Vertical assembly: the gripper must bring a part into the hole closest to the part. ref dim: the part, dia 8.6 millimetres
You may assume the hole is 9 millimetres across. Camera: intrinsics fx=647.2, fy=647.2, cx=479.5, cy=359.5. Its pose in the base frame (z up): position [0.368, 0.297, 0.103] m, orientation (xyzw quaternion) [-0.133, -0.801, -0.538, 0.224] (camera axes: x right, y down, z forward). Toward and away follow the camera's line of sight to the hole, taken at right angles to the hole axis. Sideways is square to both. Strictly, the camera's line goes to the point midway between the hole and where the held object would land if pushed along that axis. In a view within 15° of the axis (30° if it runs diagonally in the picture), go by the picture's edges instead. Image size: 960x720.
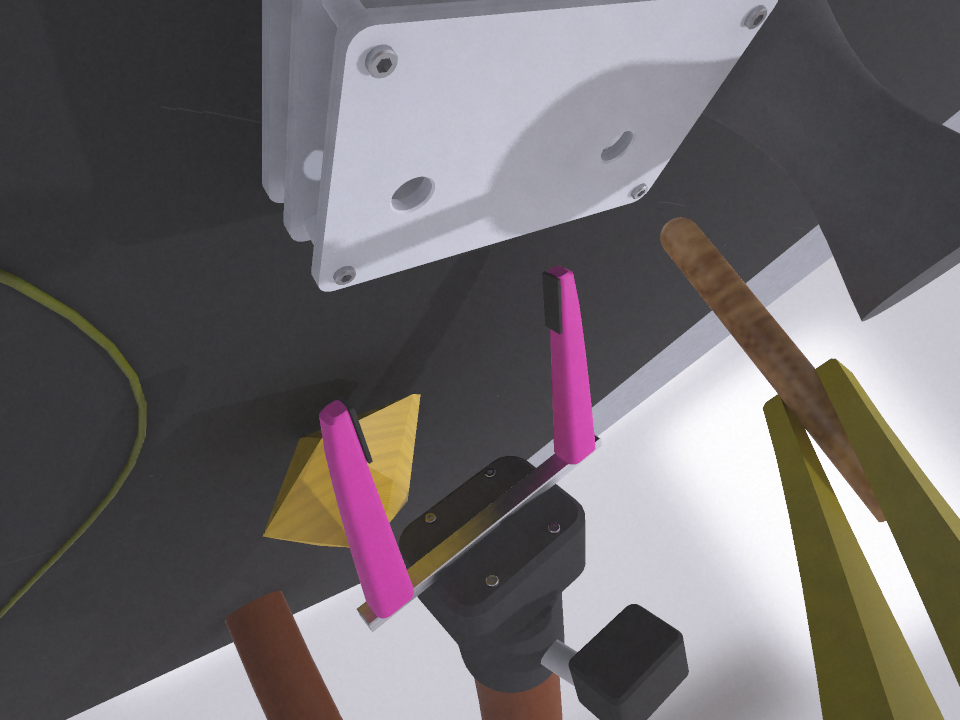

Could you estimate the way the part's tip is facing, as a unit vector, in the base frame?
[-0.03, 0.03, -1.00]

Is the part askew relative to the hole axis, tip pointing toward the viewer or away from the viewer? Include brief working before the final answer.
If it were straight, the part would be seen about 71° from end-on
It's seen about 69° from end-on
Its tail end leans 71 - 69 = 2° toward the viewer, so its tip points away from the viewer
Answer: away

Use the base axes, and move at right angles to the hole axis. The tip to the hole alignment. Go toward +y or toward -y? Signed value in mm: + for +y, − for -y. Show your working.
Move to the right ≈ 1.8 mm, along [-0.82, -0.57, 0.00]
Move away from the viewer ≈ -1.1 mm, along [-0.57, 0.82, 0.00]
y: 1.8 × -0.57 + -1.1 × 0.82 = -1.9 mm
Answer: -1.9

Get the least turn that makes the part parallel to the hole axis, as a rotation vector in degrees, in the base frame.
[-2, -1, 0]

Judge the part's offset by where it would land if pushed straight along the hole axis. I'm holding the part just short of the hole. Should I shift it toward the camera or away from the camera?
I should shift it toward the camera.

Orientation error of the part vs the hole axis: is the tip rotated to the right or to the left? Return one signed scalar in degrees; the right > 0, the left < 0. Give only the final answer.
0

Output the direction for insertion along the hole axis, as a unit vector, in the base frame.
[0.00, 0.00, -1.00]
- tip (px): (669, 223)
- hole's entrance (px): (617, 147)
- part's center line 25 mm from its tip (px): (737, 308)
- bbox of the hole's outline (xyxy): [602, 132, 634, 162]
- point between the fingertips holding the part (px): (803, 386)
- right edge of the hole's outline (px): (633, 134)
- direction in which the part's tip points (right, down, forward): [-0.48, -0.80, 0.35]
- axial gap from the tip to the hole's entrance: 22.3 mm
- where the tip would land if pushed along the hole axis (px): (613, 154)
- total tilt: 2°
